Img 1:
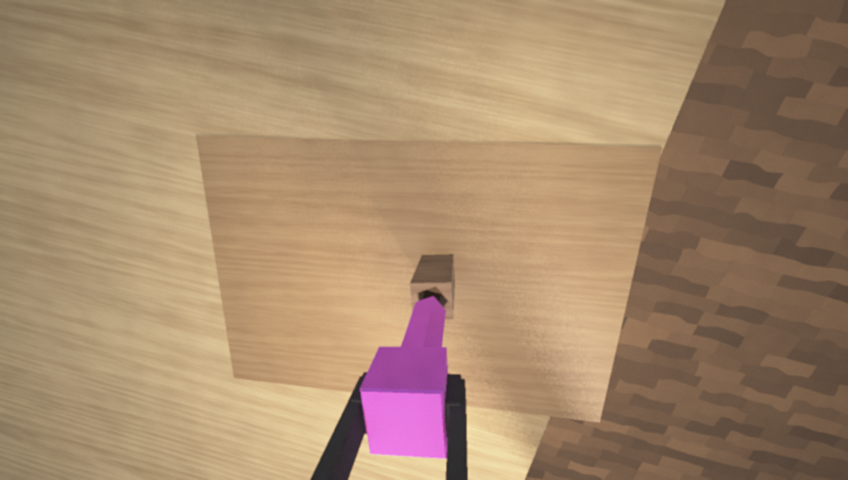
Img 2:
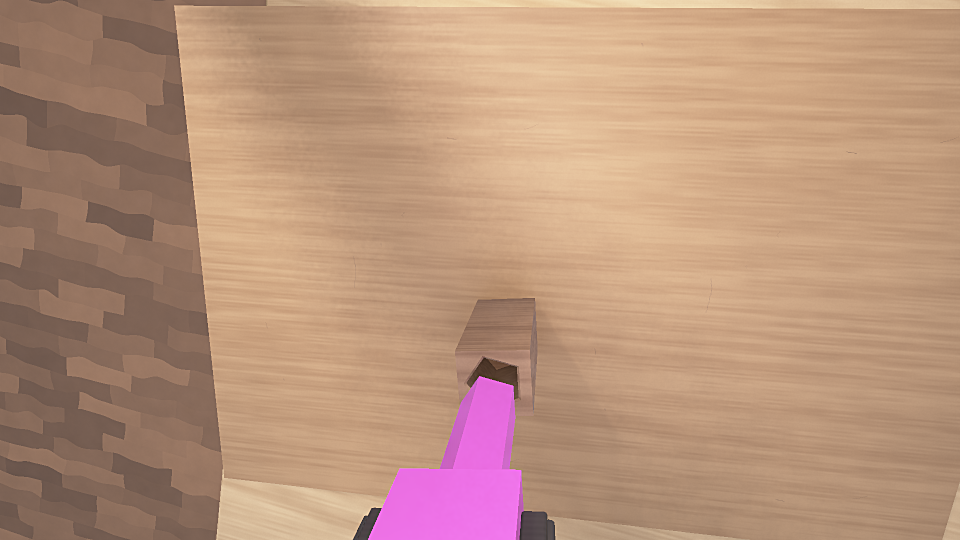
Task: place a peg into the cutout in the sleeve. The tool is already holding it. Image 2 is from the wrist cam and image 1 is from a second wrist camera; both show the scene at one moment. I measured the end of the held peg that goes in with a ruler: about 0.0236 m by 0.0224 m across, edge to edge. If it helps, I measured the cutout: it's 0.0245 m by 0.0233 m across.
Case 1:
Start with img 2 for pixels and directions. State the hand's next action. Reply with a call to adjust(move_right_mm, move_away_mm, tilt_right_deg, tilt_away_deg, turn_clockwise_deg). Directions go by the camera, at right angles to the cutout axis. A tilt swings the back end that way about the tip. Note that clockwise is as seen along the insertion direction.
adjust(-0.1, -0.3, 0, 0, 0)
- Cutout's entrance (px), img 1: (431, 301)
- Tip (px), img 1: (429, 310)
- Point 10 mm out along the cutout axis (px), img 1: (430, 307)
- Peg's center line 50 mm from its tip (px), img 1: (420, 351)
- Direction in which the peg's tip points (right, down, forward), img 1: [0.12, -0.25, 0.96]
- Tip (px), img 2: (490, 402)
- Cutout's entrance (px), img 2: (494, 383)
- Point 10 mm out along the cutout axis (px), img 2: (491, 394)
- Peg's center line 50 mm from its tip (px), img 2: (474, 476)
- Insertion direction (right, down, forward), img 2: [0.13, -0.25, 0.96]
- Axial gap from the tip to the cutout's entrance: 16.0 mm
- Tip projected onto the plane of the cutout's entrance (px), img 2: (494, 384)
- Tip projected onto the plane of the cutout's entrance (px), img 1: (431, 301)
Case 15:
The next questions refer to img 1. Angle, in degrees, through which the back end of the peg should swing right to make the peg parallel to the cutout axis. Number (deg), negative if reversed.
0
